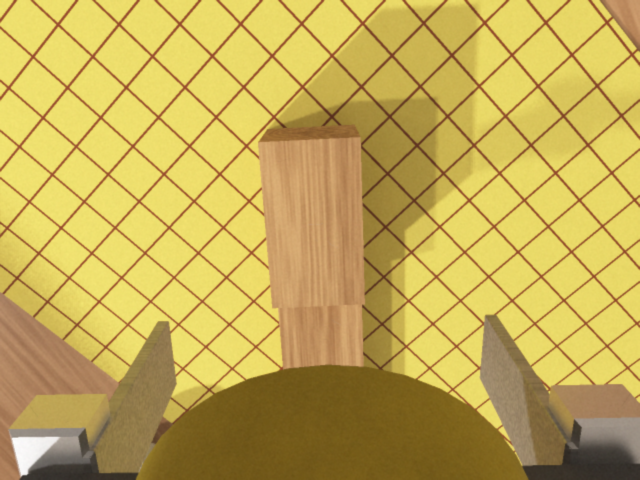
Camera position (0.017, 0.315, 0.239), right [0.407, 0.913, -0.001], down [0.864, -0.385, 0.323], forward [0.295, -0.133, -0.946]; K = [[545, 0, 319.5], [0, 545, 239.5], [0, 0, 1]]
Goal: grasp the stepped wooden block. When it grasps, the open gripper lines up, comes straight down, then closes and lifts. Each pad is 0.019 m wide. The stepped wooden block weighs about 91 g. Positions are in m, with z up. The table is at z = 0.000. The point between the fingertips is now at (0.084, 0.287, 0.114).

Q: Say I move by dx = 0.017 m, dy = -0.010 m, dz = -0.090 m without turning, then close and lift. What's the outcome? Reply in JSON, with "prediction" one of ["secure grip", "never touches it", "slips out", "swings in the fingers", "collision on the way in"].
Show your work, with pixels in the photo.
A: Open fingertips: (225, 282) and (412, 278)
Their height above the table: 0.024 m
Way in: clear.
The fingers overlap it by 0.014 m from their tips.
Width at the pads: 0.037 m
Once gripped, the pads press on it head-on.
Weight: about 91 g
Center of mass: (318, 273), 0.000 m horizontally from the middle of where it's gripped
The pads can hold that.
Answer: {"prediction": "secure grip"}

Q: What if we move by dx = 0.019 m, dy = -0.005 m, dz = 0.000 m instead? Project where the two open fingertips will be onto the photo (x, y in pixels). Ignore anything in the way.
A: (191, 416) and (485, 410)

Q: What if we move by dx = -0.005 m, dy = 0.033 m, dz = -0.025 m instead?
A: (286, 255) and (560, 250)

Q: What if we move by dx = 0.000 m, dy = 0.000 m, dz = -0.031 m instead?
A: (198, 301) and (453, 296)

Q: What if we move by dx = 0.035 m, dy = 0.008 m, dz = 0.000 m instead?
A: (262, 443) and (550, 438)
